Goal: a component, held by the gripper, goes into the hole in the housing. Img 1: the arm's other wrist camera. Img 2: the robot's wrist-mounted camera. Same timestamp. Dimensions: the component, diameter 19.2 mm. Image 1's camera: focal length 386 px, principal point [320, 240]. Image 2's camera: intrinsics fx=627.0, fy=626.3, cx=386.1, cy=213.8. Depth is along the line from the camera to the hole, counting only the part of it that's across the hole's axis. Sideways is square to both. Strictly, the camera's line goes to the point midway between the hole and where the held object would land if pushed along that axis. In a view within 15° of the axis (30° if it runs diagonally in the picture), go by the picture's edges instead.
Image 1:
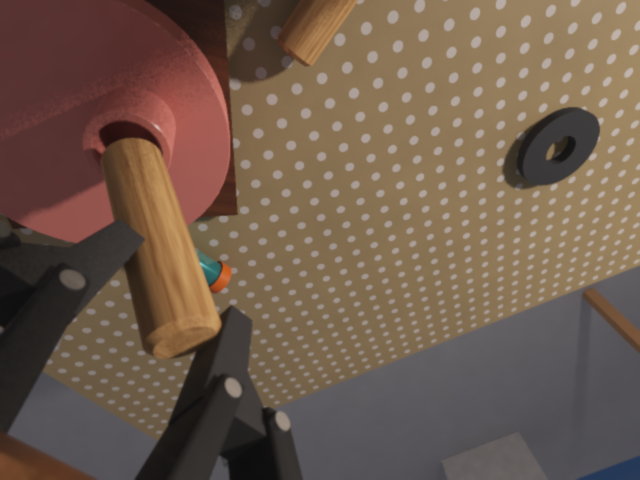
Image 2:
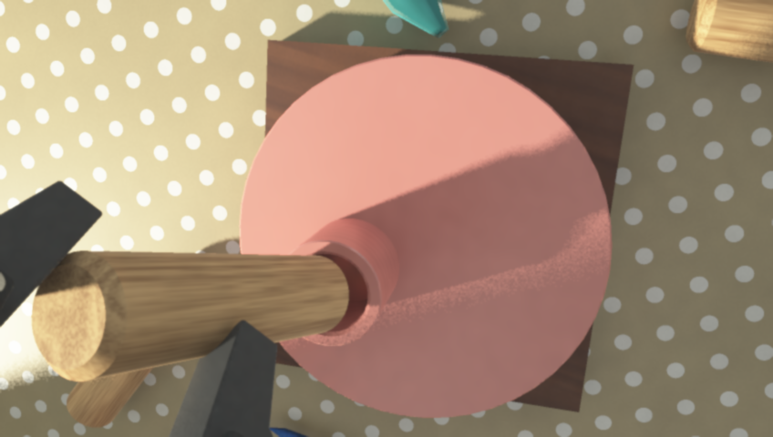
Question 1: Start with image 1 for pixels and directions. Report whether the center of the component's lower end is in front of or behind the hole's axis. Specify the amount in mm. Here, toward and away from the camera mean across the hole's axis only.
Behind, 0.2 mm
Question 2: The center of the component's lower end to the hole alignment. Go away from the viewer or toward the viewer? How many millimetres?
Toward, 0.2 mm
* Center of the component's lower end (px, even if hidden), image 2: [318, 294]
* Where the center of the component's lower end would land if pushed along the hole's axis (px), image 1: [132, 154]
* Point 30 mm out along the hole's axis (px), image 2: [285, 342]
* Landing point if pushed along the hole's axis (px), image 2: [321, 290]
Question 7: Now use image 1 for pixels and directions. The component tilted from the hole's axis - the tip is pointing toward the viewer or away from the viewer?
Toward
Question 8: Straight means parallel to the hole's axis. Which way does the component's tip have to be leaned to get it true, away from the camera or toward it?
Away
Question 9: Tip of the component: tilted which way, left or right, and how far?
19° to the left
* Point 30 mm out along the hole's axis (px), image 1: [111, 197]
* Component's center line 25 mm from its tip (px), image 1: [146, 209]
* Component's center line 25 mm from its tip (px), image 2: [259, 299]
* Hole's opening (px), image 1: [127, 151]
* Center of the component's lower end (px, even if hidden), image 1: [131, 157]
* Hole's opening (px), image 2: [326, 294]
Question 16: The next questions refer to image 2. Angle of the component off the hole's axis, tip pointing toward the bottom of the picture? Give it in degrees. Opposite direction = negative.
15
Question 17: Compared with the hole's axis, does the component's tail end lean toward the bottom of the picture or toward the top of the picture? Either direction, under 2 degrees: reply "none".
Up
